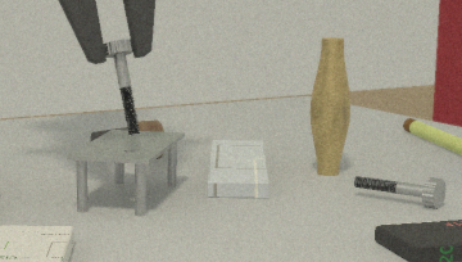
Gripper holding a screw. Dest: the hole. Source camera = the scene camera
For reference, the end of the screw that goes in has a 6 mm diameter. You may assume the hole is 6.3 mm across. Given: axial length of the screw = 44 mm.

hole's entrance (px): (130, 151)
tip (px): (134, 135)
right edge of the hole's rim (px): (137, 151)
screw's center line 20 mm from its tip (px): (126, 92)
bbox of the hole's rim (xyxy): [123, 149, 137, 152]
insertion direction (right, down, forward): [-0.01, 0.98, 0.22]
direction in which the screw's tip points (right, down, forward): [0.19, 0.98, -0.03]
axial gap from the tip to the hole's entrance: 7.5 mm
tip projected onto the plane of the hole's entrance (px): (134, 151)
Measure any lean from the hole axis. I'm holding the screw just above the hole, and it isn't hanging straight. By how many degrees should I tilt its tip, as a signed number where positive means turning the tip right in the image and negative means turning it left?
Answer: -11°
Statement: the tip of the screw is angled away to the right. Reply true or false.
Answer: true
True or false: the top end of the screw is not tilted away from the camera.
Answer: False
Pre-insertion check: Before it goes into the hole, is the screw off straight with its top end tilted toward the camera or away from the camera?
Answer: Its top end is tilted 15° away from the camera.
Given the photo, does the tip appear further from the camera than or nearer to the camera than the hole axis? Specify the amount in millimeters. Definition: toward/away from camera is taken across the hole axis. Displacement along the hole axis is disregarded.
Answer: Hard to tell from this view: somewhere between 10.0 mm nearer and 4.0 mm further. A closer look or another angle would help.
